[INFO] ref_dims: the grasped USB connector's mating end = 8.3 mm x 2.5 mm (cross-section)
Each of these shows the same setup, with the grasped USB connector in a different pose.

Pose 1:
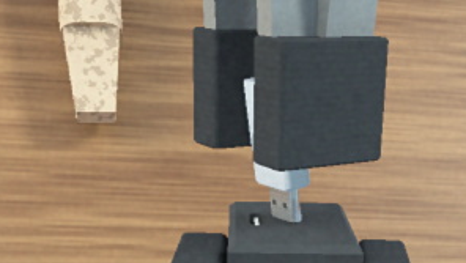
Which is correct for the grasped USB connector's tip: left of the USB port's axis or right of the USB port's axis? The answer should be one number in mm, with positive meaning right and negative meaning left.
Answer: 5.8

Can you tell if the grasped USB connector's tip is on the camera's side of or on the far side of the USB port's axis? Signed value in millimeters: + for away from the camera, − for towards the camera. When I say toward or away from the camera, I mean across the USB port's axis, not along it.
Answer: -0.7

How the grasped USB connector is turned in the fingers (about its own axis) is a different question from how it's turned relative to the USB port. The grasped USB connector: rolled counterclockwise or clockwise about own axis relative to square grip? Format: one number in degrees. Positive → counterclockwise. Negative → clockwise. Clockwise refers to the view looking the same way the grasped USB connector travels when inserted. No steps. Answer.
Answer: 0
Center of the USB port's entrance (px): (256, 218)
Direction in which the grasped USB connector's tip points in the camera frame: [0.10, 0.92, 0.38]

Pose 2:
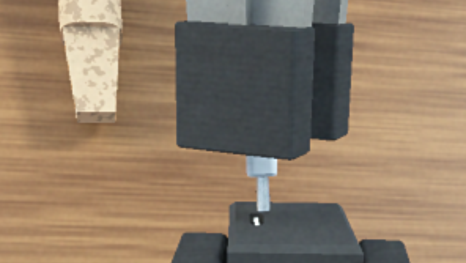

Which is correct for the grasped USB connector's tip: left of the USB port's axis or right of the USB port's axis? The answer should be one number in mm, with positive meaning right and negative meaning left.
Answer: 1.3

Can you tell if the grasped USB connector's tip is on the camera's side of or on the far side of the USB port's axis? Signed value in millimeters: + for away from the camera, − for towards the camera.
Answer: 0.7

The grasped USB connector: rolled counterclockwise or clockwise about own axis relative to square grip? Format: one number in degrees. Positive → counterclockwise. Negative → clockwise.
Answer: 25
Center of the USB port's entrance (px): (256, 218)
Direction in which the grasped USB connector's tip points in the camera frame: [0.03, 0.96, 0.27]

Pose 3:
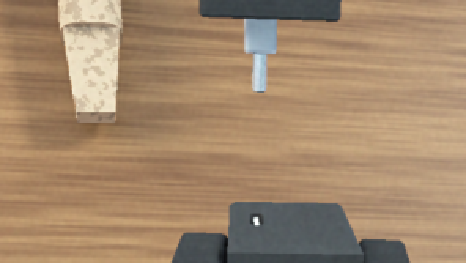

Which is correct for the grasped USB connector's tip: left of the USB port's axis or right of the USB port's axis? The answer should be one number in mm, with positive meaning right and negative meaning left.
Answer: 0.0

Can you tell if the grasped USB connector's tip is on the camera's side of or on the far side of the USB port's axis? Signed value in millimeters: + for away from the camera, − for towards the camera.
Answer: 0.0
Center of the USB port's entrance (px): (256, 218)
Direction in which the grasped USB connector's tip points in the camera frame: [-0.03, 0.94, 0.35]

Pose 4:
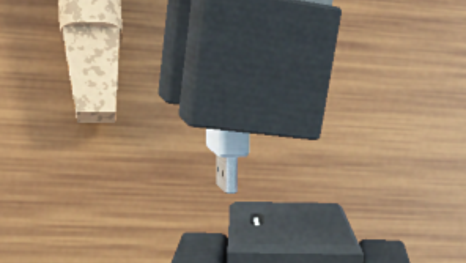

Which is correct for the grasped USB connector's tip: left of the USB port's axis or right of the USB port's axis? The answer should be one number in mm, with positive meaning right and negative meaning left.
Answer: -5.7

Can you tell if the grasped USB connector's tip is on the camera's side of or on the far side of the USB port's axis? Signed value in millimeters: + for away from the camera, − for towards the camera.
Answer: -6.2

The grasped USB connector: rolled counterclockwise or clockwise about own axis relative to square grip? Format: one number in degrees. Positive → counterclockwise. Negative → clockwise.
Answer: 0
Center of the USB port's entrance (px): (256, 218)
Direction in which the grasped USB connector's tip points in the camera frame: [-0.03, 0.94, 0.35]

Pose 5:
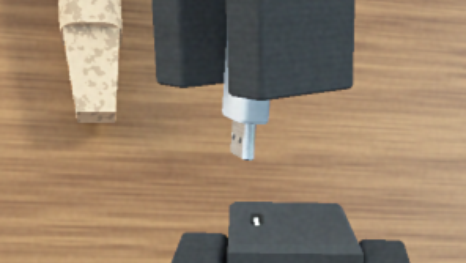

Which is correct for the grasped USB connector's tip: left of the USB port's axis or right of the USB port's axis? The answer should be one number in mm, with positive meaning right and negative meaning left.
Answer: -3.0

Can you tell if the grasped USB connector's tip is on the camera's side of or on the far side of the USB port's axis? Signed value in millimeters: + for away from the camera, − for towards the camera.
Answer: -0.2

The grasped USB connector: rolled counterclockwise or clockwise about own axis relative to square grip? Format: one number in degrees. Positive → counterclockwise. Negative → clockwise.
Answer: -20
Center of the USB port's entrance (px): (256, 218)
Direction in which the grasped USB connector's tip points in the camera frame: [-0.09, 0.94, 0.32]

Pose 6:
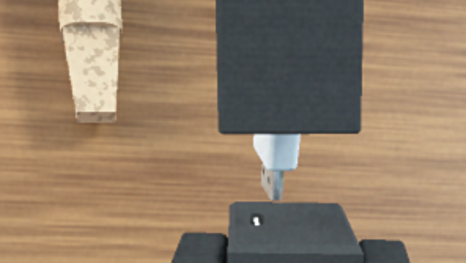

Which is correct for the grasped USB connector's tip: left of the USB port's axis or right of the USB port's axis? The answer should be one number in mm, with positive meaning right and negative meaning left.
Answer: 2.7

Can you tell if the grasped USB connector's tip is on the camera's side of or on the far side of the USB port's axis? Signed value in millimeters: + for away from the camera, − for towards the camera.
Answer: -2.3

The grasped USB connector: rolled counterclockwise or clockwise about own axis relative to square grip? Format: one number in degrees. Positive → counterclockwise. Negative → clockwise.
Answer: 15
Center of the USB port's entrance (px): (256, 218)
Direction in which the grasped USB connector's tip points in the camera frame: [-0.10, 0.83, 0.55]

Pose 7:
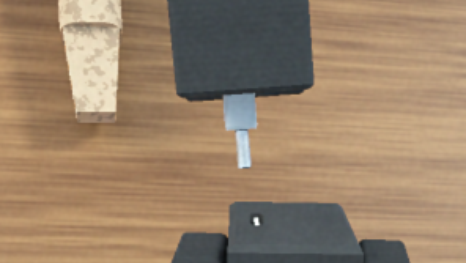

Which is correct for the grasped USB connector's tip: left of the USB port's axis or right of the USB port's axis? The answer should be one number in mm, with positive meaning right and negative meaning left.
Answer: -2.4

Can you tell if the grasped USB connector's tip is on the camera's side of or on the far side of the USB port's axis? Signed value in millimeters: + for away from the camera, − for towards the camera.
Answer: -3.7

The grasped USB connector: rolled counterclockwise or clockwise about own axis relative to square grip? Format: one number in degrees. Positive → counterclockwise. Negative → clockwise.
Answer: 0
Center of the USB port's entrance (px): (256, 218)
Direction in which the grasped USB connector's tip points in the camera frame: [0.07, 0.98, 0.19]

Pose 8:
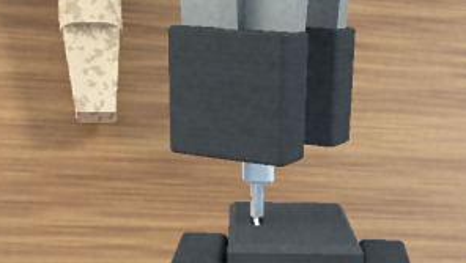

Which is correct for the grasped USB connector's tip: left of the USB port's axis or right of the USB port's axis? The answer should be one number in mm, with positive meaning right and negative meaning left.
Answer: 0.0

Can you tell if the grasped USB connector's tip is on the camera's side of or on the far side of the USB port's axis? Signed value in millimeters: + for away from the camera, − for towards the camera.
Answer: 0.0

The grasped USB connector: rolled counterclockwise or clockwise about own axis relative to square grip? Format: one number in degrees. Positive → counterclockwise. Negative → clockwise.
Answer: 29
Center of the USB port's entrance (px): (256, 218)
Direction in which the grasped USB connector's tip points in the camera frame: [-0.04, 0.94, 0.35]
